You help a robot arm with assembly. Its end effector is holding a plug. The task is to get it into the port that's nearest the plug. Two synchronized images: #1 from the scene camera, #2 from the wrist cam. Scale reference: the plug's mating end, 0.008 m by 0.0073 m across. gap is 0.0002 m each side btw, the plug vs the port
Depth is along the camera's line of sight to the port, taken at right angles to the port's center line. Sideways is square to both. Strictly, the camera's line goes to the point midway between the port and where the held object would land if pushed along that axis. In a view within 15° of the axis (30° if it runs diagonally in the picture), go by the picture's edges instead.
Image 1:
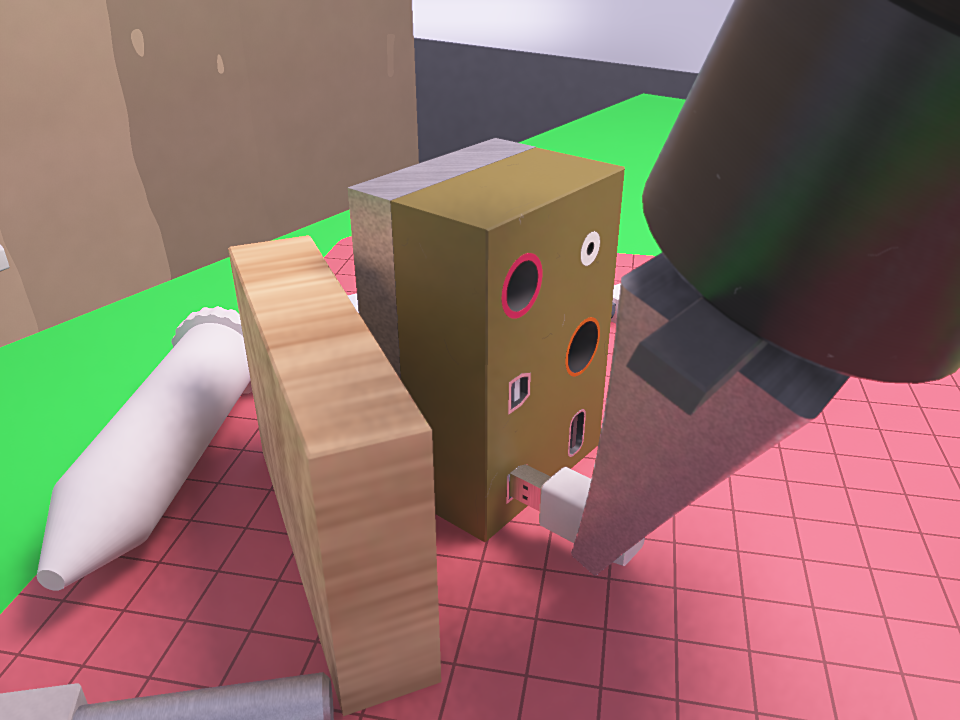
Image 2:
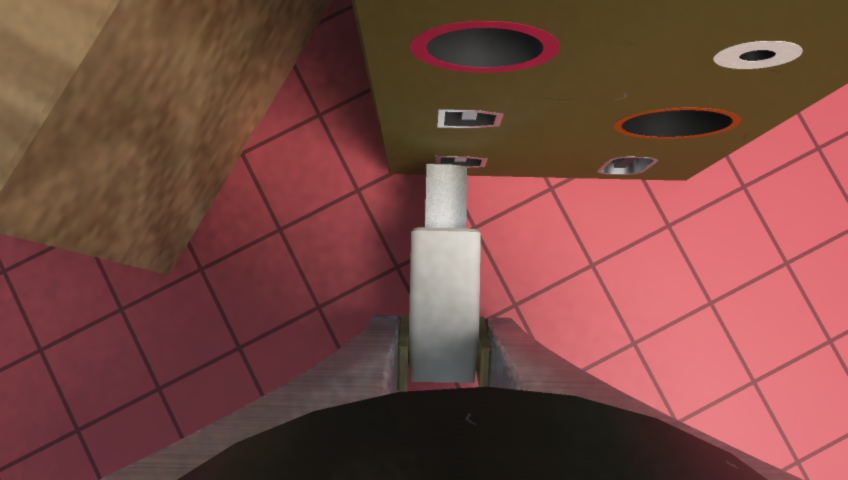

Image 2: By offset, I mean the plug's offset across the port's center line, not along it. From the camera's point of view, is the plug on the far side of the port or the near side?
The near side
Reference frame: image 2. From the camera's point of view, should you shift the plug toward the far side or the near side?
The far side
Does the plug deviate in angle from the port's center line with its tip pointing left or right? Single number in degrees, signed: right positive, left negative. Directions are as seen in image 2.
0
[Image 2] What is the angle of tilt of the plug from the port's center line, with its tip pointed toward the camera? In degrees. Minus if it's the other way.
0
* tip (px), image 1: x=516, y=478
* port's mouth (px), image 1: x=516, y=481
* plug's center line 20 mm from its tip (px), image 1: x=576, y=507
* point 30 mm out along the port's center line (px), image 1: x=605, y=527
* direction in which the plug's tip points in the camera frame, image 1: [-0.77, -0.32, 0.55]
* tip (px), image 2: x=446, y=167
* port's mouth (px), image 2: x=460, y=162
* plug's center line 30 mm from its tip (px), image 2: x=443, y=333
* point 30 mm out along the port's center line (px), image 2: x=457, y=322
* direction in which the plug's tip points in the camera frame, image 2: [0.02, -0.99, 0.11]
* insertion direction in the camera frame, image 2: [0.02, -0.99, 0.11]
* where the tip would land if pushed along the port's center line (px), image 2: x=446, y=157
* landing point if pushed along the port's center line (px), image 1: x=511, y=475
